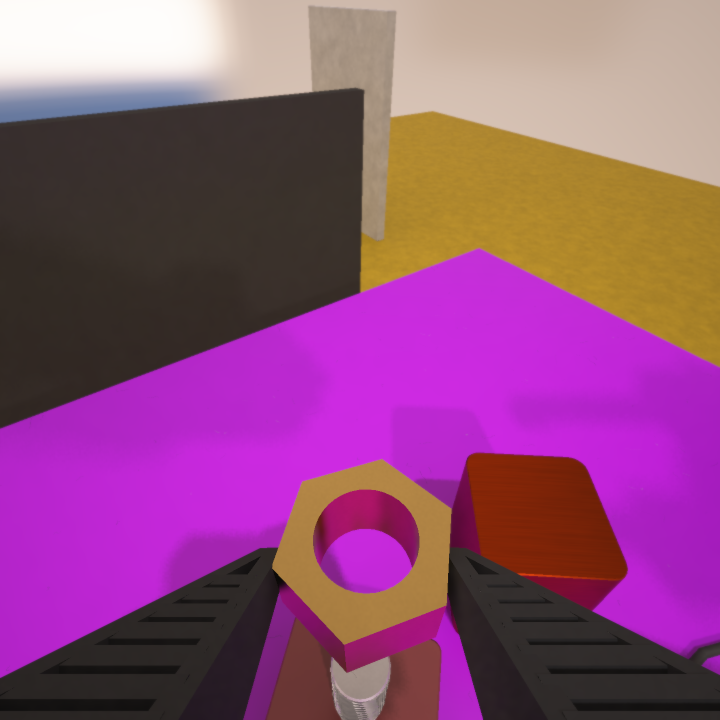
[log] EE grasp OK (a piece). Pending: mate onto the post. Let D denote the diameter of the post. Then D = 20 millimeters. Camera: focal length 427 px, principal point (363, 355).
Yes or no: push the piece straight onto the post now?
Yes. It's lined up and straight, so guide it straight on.
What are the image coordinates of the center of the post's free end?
(360, 663)
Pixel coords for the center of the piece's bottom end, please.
(365, 573)
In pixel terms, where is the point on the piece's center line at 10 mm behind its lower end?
(366, 552)
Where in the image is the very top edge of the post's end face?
(360, 631)
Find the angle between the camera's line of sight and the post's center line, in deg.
13.9
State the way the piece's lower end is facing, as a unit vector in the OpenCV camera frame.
[0.00, 0.76, 0.65]
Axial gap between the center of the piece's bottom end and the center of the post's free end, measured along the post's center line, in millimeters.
Hard to tell when looking along the axis: roughly 58 to 76 mm. A look from the side would settle it.
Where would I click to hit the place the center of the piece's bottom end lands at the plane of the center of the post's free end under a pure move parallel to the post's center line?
(360, 662)
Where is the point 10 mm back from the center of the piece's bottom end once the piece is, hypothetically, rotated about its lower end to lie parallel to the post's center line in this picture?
(367, 552)
